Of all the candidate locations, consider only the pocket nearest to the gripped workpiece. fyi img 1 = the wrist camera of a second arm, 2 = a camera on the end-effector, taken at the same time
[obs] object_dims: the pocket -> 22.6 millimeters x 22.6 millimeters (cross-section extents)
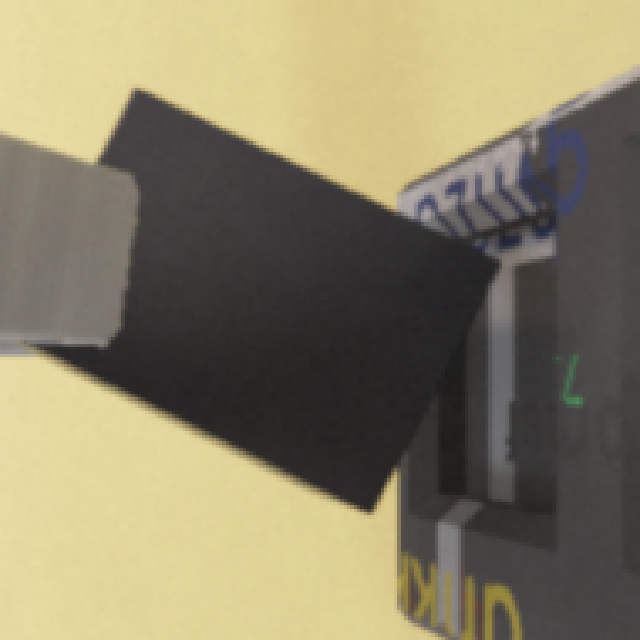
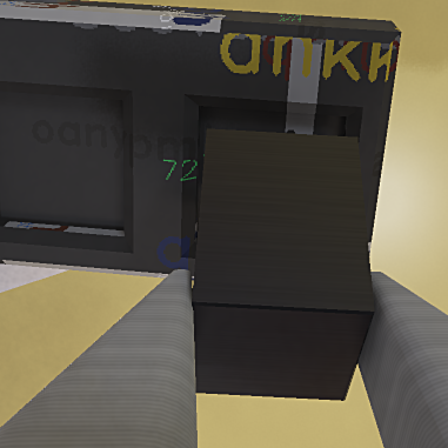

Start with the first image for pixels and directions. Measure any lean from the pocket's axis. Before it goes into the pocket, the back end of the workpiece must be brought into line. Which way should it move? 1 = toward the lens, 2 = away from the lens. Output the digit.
1
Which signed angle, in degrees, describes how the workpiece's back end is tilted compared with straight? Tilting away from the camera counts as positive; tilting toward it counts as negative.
+5°
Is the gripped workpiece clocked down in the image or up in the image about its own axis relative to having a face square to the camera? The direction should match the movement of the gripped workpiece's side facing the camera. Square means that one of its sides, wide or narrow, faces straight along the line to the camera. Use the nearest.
up
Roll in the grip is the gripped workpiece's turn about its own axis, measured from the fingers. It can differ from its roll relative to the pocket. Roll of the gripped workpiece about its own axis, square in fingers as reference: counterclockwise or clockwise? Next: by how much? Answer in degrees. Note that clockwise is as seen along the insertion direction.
2° counterclockwise
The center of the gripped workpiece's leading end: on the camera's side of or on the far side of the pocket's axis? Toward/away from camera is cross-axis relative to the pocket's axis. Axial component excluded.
far side
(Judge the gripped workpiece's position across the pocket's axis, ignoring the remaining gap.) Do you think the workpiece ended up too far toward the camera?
No
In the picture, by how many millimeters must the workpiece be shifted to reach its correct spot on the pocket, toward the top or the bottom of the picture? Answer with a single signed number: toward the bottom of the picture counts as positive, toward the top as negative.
-2.1 mm
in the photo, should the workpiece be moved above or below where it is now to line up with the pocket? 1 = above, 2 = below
1
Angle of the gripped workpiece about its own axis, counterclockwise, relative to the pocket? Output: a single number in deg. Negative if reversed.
-1
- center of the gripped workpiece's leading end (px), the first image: [397, 391]
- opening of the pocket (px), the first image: [471, 365]
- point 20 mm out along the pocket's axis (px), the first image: [222, 365]
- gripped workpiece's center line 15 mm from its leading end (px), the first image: [230, 309]
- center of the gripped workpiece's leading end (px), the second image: [275, 185]
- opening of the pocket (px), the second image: [266, 186]
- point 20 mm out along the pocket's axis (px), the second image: [258, 233]
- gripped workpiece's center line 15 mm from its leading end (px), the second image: [275, 264]
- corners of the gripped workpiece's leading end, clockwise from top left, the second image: [206, 127], [357, 135], [334, 235], [205, 227]
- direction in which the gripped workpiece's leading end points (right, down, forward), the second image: [0.03, -0.79, 0.61]
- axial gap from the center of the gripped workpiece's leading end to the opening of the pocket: 5.4 mm
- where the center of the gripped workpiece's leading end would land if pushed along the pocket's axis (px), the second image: [277, 174]
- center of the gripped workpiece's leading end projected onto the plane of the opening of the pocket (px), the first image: [463, 391]
